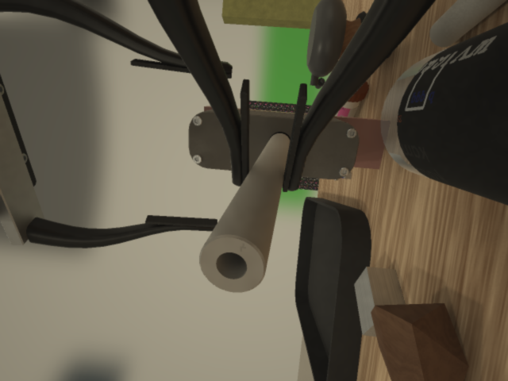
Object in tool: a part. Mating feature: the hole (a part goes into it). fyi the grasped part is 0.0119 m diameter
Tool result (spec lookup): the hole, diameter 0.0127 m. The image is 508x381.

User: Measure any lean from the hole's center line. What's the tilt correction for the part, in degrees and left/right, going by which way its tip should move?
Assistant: 5° left
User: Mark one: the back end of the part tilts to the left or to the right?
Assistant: left
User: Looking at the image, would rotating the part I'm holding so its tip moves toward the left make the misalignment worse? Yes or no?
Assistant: No
